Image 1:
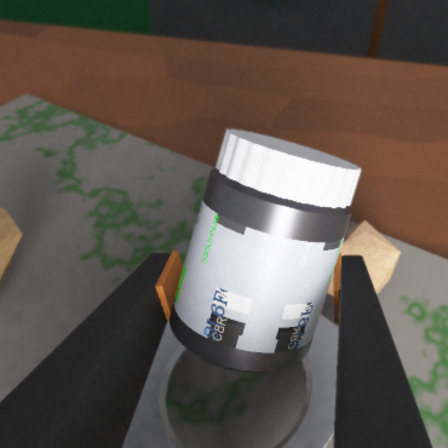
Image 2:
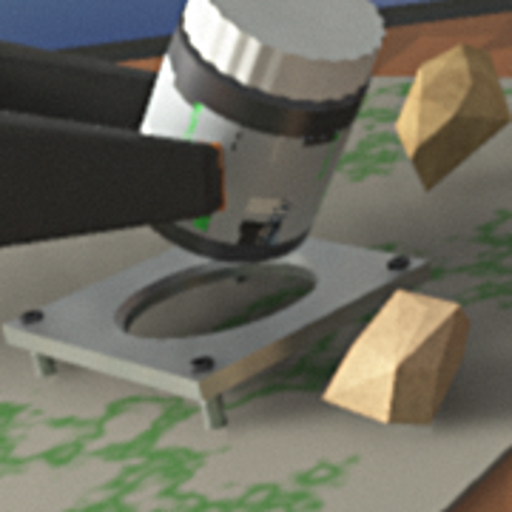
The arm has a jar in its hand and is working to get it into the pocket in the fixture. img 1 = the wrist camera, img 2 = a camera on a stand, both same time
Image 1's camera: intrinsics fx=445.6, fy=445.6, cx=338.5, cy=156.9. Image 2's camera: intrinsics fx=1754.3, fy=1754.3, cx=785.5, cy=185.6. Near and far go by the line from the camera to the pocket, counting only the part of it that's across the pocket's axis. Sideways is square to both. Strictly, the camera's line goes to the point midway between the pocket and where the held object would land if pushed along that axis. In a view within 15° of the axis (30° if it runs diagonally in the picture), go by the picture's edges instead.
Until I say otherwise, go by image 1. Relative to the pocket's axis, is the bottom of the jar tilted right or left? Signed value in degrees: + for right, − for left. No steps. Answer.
-16

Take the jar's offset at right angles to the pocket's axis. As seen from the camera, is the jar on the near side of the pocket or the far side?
far

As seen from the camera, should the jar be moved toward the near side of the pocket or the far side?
near

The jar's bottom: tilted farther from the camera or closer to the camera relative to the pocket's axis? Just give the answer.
Closer

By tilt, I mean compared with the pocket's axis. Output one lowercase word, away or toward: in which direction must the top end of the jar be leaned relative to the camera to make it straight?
toward
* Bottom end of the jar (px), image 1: [240, 332]
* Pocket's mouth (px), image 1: [238, 381]
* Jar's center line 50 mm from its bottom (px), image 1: [282, 192]
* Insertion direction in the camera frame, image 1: [-0.14, 0.76, 0.63]
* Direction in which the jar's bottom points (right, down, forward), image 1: [-0.29, 0.95, 0.08]
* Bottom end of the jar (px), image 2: [218, 206]
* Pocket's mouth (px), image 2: [219, 293]
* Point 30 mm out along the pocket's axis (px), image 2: [192, 188]
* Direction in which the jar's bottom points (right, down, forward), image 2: [-0.44, 0.76, 0.48]
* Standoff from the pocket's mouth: 0.0242 m
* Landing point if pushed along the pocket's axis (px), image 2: [239, 291]
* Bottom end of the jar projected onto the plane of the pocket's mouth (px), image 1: [240, 366]

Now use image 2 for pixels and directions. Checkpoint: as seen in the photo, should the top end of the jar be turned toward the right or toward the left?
left

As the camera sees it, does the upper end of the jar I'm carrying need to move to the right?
No

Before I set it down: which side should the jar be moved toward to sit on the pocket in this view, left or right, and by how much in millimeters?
Left, 5.0 millimeters

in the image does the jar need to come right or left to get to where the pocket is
left
